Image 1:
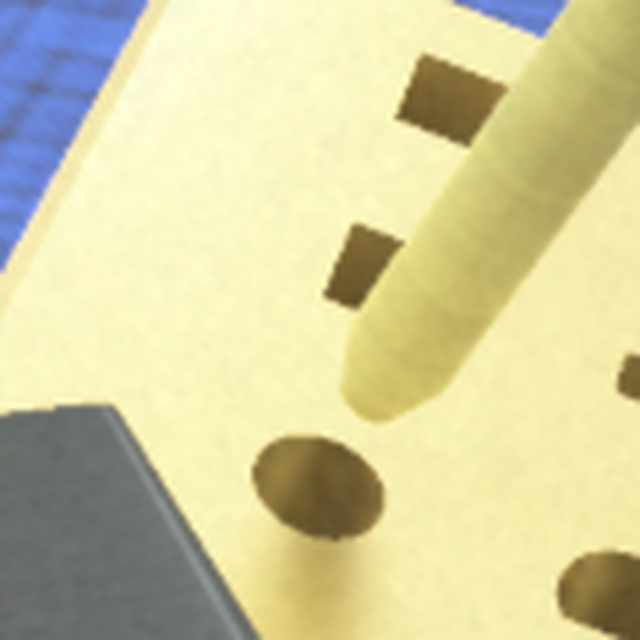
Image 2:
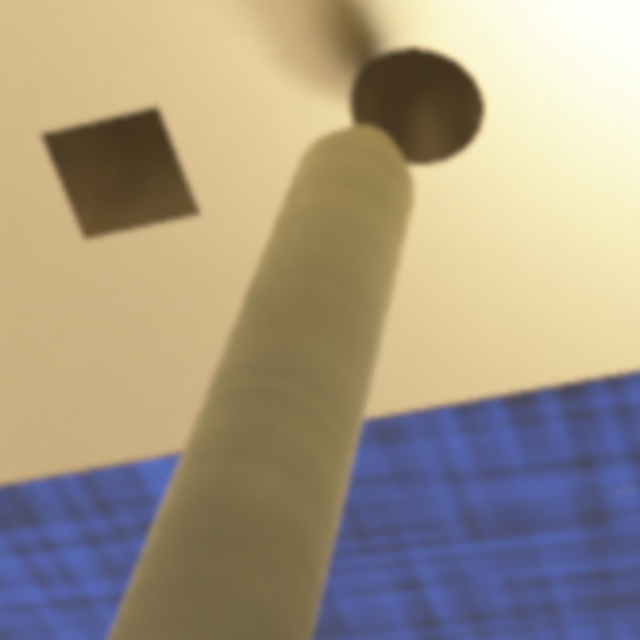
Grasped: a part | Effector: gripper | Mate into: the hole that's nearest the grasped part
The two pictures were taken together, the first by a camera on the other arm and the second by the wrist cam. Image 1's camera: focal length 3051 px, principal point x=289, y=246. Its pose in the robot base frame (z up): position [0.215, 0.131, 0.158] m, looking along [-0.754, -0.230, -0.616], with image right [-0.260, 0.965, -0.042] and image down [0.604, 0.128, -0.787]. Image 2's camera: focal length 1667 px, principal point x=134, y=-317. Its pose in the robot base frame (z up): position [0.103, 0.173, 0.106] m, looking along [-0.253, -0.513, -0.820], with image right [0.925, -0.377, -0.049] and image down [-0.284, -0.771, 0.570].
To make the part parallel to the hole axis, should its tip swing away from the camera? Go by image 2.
no

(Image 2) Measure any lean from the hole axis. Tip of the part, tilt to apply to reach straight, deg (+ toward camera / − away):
8.2°
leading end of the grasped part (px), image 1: x=369, y=398
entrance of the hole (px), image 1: x=319, y=486
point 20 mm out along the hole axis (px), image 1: x=416, y=250
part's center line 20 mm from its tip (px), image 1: x=529, y=169
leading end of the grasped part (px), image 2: x=364, y=156
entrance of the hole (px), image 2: x=416, y=107
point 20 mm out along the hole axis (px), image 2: x=414, y=318
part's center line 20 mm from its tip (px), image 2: x=308, y=333
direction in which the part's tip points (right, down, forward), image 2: [0.27, -0.16, 0.95]
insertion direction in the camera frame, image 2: [0.17, -0.30, 0.94]
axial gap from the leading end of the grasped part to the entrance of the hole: 5.5 mm
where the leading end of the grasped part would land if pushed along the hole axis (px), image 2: x=367, y=106
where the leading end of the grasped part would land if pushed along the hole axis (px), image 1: x=343, y=459

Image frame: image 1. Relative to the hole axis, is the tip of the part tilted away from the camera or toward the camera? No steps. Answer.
toward

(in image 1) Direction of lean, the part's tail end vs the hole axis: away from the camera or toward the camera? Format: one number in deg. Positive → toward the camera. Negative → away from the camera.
-3.1

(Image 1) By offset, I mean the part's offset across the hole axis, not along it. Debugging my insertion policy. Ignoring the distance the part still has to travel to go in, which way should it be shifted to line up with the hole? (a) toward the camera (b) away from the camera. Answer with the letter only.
a

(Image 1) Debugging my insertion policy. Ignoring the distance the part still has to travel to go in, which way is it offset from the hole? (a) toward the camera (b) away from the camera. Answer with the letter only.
b

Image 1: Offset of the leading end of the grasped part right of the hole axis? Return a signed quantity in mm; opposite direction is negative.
0.7
